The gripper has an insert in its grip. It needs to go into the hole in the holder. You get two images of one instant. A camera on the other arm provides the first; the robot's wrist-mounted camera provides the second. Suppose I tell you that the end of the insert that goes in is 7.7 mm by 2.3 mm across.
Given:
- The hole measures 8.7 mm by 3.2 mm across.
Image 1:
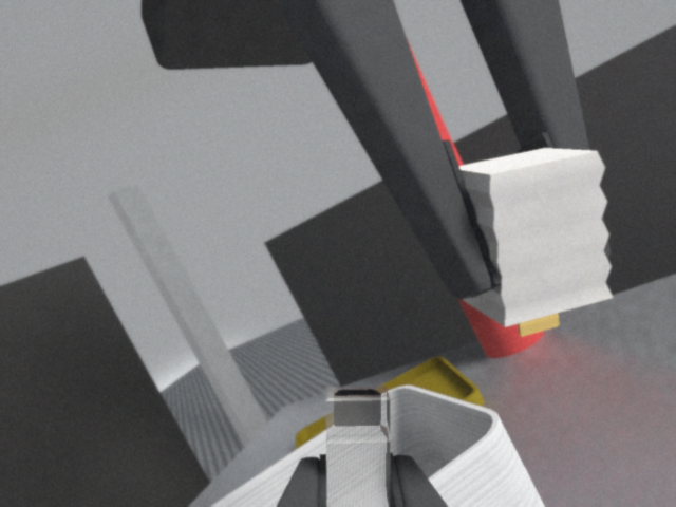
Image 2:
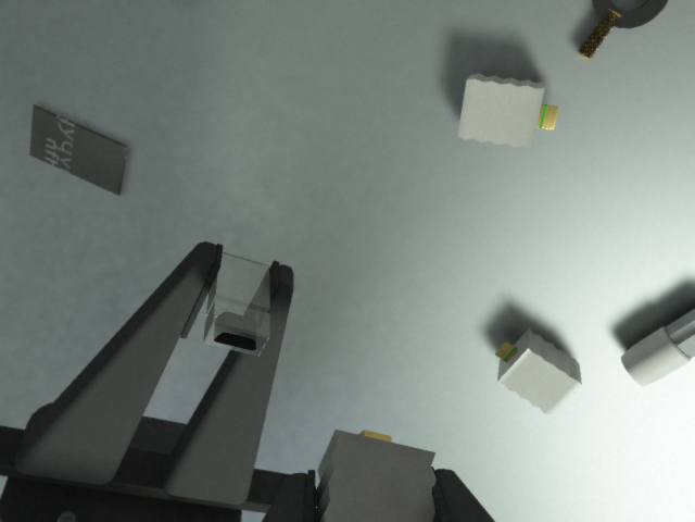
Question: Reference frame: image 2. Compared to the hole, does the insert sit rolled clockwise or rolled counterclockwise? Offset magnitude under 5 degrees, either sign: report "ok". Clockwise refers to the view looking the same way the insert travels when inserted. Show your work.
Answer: Across its tip, its midline runs from (358, 431) to (394, 439)
Matched to the hole, that would run from (359, 429) to (392, 441)
So it's rolled about 12° counterclockwise
So: counterclockwise
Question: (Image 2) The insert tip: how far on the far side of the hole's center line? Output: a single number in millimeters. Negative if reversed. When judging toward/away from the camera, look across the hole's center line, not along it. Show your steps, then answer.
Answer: Image 2: tip at (376, 435), hole at (236, 341)
Image 1: tip at (536, 329), hole at (357, 392)
Let g be the gap along the axis, d the offset away from image 2's camera, and s the offset to the right in image 2
s ≈ 26.5 mm
In image 2 it looks 18.3 mm out along the axis: 0.73 g + 0.68 d - 0.1 s = 18.3
In image 1 it looks 10.8 mm out along the axis: 0.93 g - 0.31 d + 0.18 s = 10.8
Solving: g = 12.3 mm, d = 17.6 mm
So: 17.6
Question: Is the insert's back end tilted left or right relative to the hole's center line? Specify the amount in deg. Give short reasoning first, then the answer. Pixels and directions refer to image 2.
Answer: Tip at (376, 435)
10 mm back along its center line: (373, 481)
If it were straight, that would be at (383, 480)
The difference has a component of 10.5 px left
At about 5.22 px/mm, that's 10.5 / 5.22 = 2.0 mm
Its back end leans asin(2.0 / 10) = 12° that way, so its tip points right
So: 12 degrees left
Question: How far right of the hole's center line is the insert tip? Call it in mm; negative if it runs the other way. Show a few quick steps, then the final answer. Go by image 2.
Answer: Tip at (376, 435), hole at (236, 341)
Gap along the axis ≈ 12.5 mm
Pushed straight in, it lands at (368, 387)
Its miss has a component of 127.7 px right
Scale that way ≈ 4.82 px/mm
Offset = 127.7 / 4.82 = 26.5 mm
So: 26.5
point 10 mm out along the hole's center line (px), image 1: (356, 339)
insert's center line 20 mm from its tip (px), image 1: (526, 219)
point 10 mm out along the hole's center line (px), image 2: (234, 380)
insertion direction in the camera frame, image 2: [-0.11, -0.63, 0.77]
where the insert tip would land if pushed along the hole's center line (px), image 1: (534, 397)
